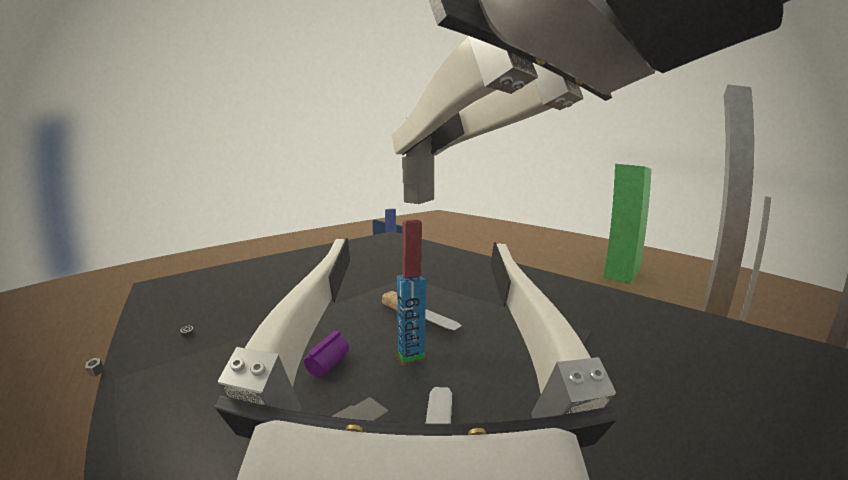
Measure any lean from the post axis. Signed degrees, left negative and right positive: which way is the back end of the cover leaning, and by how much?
-1.6°

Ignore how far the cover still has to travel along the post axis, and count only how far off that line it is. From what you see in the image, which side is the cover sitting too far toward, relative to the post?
The right
